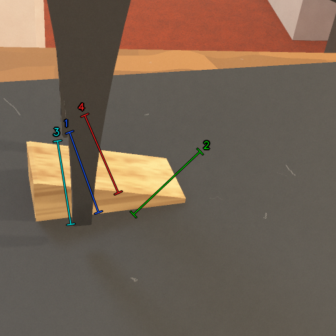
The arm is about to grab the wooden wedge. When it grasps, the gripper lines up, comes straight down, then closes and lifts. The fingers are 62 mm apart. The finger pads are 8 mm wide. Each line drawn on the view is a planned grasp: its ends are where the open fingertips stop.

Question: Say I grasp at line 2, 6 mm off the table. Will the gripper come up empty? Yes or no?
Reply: Yes
